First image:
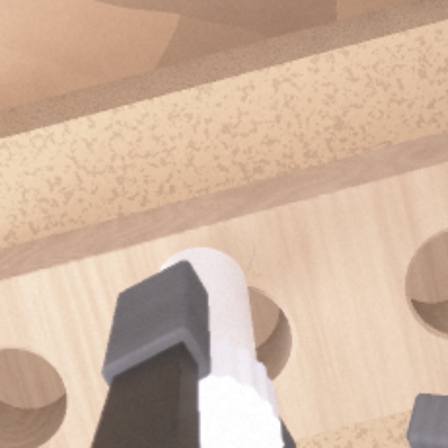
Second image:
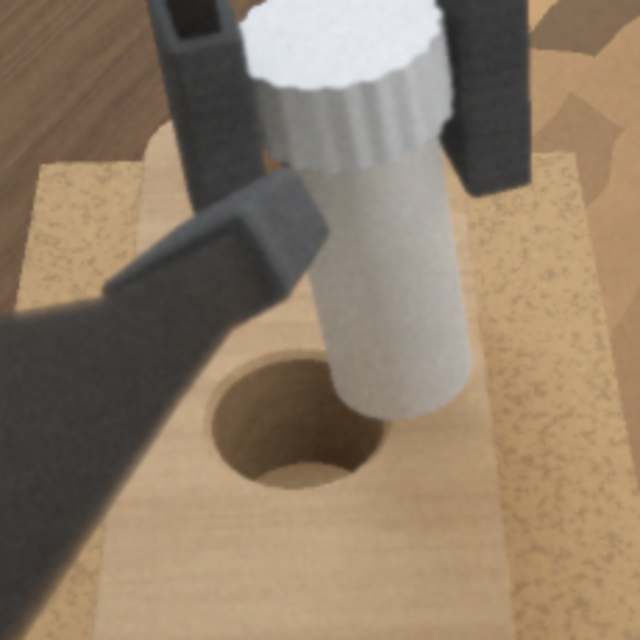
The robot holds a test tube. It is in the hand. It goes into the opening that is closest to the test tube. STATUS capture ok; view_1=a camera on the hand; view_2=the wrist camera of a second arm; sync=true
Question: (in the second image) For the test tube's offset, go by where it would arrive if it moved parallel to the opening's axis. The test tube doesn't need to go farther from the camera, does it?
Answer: No, it doesn't.
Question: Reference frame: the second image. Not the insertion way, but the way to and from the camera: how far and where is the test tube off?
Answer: 4 mm too far from the camera
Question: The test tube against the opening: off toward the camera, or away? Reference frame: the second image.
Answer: away
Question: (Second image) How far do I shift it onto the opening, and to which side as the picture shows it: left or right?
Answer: 14 mm to the left
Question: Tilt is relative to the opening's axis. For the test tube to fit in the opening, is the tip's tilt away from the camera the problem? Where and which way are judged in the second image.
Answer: No
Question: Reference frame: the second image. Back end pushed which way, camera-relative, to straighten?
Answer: Toward the camera.
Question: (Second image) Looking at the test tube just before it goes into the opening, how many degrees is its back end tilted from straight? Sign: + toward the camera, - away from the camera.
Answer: -4°
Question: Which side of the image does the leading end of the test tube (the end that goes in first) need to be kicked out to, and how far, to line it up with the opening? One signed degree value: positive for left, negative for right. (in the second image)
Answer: 8°
